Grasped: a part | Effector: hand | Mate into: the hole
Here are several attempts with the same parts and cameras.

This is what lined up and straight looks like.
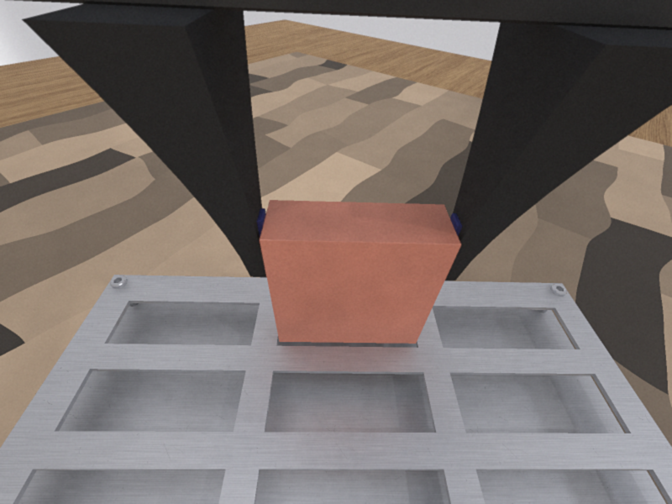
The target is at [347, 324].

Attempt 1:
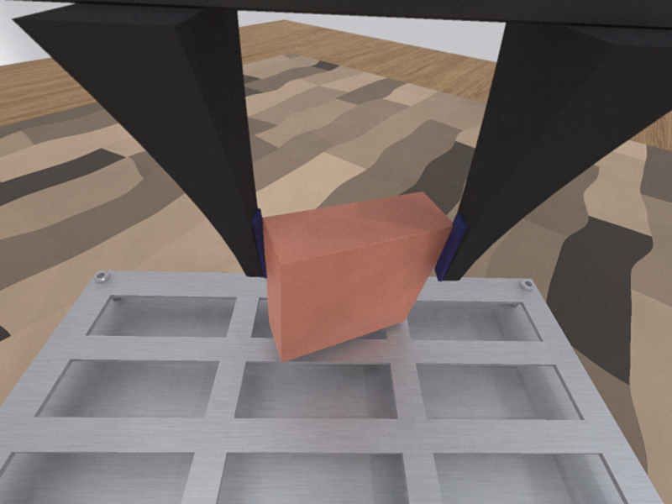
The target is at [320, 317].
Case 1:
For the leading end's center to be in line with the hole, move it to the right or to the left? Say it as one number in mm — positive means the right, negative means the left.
-8.5
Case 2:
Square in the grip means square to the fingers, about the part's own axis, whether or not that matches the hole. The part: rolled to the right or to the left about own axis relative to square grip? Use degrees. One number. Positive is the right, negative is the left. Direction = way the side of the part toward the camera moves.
22.6
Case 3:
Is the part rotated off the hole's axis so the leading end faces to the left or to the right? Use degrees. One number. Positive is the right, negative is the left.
-5.1
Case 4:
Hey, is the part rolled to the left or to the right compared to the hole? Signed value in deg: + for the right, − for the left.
22.6
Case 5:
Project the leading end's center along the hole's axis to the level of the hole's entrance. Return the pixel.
[338, 326]
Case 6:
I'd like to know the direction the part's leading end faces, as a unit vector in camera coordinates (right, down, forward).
[-0.12, 0.69, 0.72]
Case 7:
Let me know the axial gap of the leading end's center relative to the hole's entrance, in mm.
4.3 mm

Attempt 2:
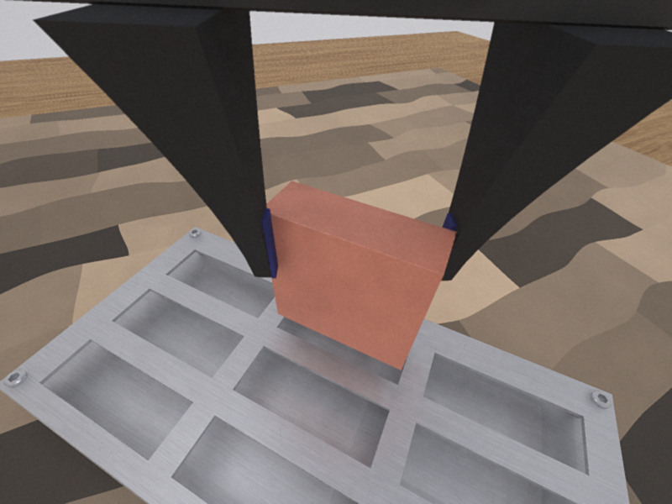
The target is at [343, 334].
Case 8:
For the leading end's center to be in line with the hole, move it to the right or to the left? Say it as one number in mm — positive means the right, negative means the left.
0.0
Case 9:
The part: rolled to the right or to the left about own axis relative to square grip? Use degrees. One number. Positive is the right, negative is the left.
-26.0
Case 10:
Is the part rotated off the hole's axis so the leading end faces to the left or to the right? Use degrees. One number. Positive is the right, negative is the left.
0.1
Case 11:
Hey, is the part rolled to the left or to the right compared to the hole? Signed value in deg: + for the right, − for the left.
0.0
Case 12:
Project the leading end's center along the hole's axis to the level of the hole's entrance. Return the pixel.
[343, 334]
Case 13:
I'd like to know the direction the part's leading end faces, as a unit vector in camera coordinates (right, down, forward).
[-0.04, 0.70, 0.71]
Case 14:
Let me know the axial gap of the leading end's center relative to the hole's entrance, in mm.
10.5 mm

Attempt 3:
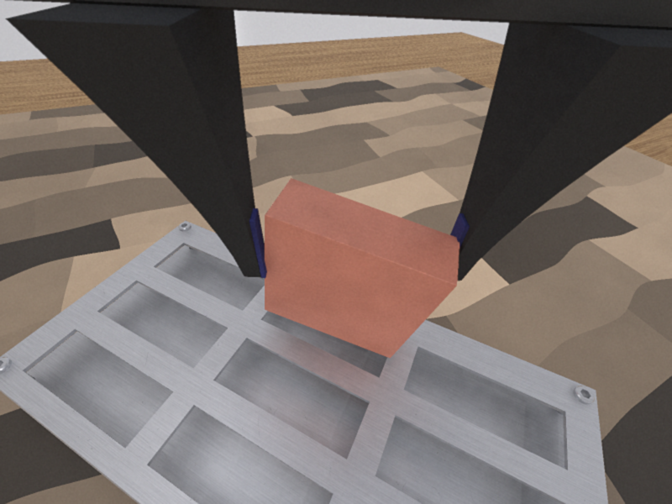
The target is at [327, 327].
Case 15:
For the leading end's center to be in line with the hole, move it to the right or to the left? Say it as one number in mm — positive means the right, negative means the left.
-2.5
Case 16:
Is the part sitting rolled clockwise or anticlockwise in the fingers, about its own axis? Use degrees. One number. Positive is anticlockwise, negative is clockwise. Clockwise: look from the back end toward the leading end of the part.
-17.9
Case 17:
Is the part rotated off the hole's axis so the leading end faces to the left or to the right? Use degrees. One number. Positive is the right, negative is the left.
-8.4
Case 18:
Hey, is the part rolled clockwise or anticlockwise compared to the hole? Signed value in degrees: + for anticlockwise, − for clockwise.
9.3
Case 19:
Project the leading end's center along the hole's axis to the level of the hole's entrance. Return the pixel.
[332, 325]
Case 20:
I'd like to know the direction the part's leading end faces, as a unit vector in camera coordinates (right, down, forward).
[-0.18, 0.61, 0.77]
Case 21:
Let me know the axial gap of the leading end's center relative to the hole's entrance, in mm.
9.0 mm

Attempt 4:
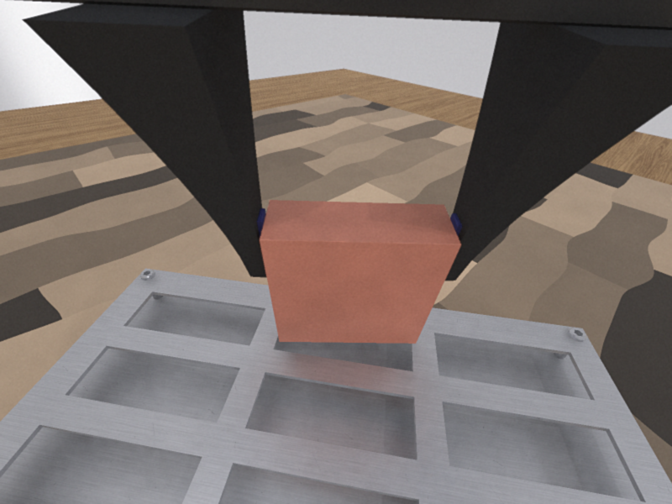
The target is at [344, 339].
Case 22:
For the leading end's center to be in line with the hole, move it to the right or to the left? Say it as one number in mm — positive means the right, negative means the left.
-0.4
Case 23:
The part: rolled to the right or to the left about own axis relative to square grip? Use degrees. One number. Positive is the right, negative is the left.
0.0
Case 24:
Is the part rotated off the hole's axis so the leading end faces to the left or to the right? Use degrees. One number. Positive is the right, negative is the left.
-0.8
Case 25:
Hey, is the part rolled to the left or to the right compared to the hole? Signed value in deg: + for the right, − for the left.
9.2
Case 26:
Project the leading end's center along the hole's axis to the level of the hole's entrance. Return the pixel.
[346, 333]
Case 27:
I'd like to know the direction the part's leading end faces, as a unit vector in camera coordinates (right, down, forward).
[-0.04, 0.70, 0.71]
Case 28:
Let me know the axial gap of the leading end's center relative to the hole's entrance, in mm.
7.6 mm

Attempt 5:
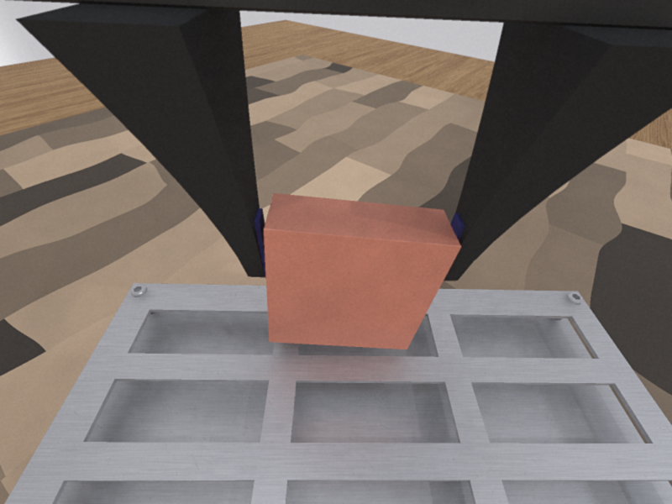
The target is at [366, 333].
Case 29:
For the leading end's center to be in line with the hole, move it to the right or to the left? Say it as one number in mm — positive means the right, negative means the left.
12.7
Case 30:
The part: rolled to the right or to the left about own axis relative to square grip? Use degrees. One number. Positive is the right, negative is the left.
0.1
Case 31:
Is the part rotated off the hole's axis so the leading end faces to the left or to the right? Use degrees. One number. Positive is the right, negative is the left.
-4.2
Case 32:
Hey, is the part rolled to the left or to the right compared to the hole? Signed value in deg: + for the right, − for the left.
0.0
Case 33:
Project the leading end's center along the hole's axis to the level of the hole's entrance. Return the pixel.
[338, 331]
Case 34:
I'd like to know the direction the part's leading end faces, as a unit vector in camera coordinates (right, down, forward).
[-0.12, 0.74, 0.67]
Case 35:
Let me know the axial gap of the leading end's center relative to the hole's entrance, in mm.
4.7 mm
